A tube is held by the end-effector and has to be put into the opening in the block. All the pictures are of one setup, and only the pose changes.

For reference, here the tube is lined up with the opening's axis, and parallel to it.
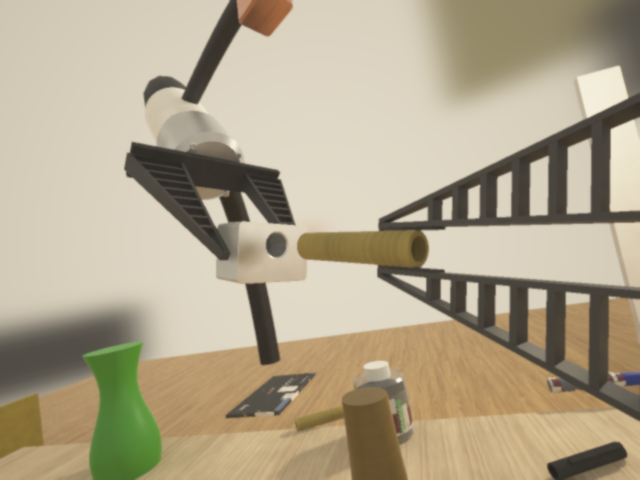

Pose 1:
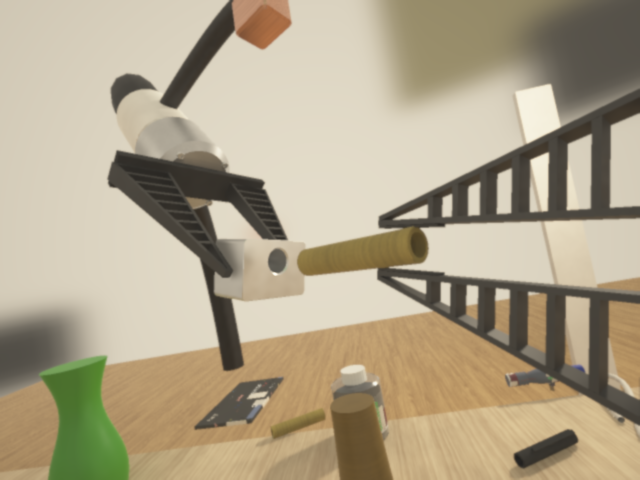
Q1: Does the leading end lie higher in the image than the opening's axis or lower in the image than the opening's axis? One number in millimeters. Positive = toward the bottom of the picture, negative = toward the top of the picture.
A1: -0.5
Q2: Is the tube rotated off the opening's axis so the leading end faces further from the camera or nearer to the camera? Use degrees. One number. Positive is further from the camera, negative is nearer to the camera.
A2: 8
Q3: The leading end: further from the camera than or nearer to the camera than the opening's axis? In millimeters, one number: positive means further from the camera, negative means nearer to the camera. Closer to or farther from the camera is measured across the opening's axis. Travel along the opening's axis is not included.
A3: -5.2
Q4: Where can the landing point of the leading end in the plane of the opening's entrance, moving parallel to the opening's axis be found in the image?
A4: (271, 259)
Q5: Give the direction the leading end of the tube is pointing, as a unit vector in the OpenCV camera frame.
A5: [-0.64, 0.15, 0.75]
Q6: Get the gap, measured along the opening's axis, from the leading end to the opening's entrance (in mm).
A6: 27.4

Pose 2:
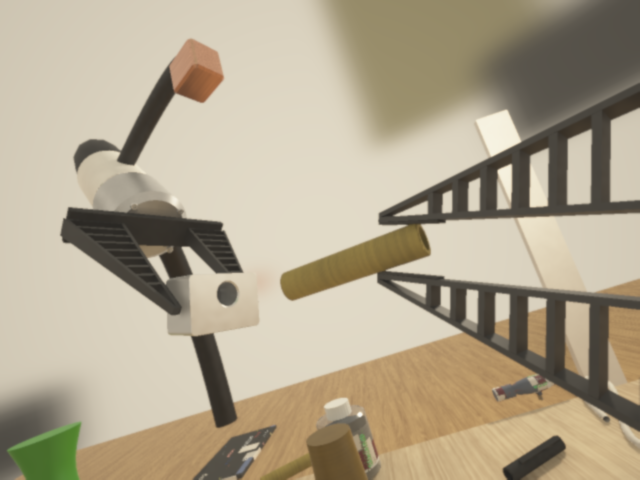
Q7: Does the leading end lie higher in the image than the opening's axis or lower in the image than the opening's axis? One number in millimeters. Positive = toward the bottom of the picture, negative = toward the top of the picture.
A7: -0.6
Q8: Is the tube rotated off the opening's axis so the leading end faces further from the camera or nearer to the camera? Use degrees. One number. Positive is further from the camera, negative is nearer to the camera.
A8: -11
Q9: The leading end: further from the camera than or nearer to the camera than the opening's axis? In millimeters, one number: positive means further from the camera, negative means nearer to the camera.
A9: -6.4
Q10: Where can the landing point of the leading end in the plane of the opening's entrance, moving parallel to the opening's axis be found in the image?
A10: (218, 293)
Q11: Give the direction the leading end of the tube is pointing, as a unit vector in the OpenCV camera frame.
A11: [-0.82, 0.34, 0.46]
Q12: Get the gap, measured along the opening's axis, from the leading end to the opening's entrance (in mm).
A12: 56.6

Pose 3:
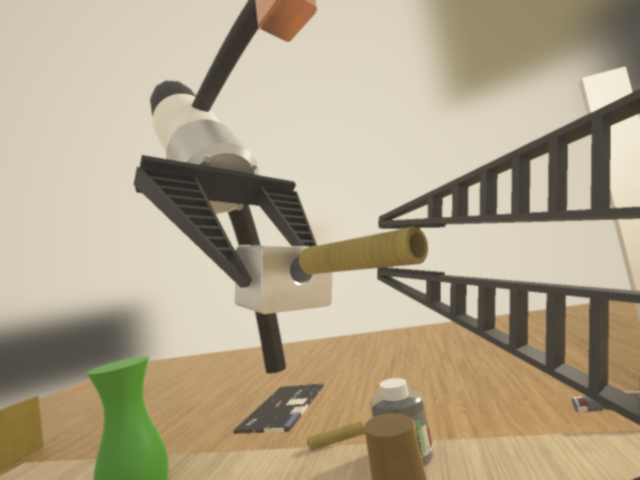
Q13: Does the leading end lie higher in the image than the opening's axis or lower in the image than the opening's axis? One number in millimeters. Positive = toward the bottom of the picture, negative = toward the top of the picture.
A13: -4.8
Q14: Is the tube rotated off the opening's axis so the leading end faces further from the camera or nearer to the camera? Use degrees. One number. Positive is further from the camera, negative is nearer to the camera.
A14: 3
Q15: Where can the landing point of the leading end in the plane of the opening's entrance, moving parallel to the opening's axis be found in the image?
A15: (302, 260)
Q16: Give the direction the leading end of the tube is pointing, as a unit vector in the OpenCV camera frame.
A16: [-0.62, 0.13, 0.77]
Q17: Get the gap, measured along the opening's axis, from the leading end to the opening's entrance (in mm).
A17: 6.3

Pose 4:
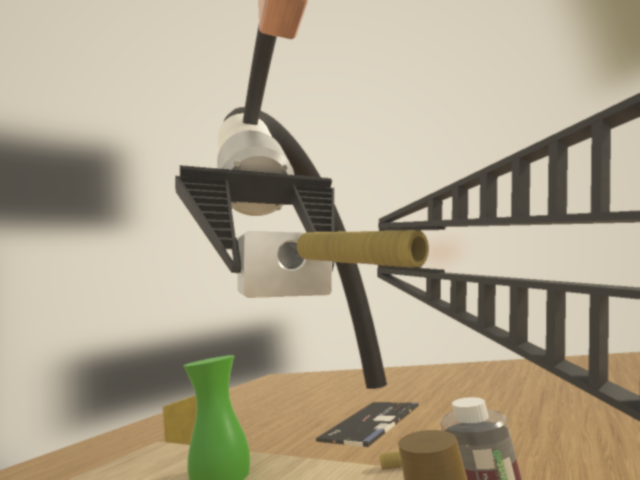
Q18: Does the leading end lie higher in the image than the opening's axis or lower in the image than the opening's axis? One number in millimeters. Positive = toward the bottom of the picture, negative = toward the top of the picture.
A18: -3.5
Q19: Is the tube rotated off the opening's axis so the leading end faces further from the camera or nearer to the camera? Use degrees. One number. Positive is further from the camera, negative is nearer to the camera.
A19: -20
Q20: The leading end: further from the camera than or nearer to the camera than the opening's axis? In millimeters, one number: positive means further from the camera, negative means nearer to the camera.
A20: 7.3
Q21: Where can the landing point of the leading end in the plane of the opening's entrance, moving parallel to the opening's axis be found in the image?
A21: (305, 246)
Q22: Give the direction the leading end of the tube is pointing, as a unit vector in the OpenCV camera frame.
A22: [-0.65, 0.00, 0.76]
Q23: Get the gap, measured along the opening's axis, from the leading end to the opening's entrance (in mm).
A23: 4.4

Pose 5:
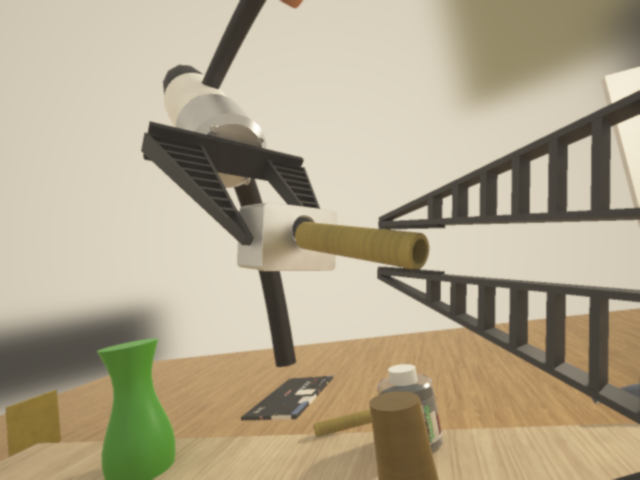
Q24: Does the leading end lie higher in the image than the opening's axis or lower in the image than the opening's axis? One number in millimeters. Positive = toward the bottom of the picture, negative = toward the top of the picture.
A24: 2.6
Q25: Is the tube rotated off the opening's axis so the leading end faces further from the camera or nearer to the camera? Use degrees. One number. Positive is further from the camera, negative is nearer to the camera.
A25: -4
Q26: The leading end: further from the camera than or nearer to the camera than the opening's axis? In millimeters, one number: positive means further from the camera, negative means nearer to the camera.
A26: -1.9
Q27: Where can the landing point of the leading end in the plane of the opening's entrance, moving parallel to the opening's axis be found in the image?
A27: (301, 235)
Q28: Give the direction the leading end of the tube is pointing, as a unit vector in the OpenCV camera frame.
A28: [-0.67, -0.10, 0.74]
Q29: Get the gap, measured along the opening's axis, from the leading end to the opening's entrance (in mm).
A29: 3.5
